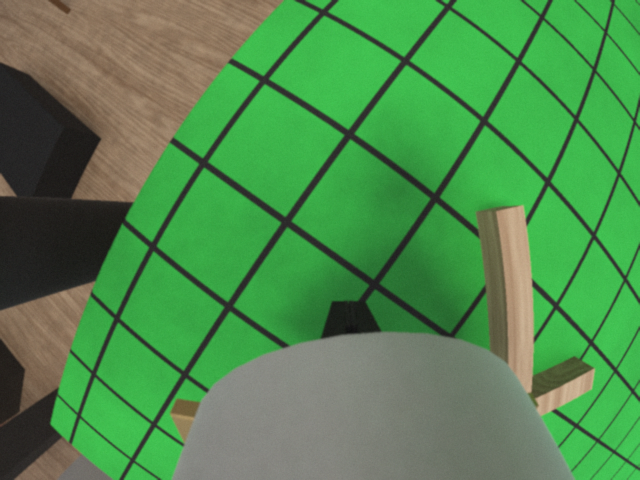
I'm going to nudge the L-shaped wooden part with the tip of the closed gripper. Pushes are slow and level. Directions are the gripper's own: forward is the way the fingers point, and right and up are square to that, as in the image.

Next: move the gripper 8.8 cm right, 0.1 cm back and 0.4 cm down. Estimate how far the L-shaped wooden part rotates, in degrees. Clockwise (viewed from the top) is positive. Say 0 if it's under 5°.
17

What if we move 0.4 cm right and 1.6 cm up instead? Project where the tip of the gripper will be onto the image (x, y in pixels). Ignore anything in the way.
(359, 271)

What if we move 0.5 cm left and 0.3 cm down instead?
(336, 311)

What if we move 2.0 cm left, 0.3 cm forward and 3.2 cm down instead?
(300, 357)

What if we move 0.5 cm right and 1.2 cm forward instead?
(357, 290)

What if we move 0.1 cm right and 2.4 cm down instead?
(347, 350)
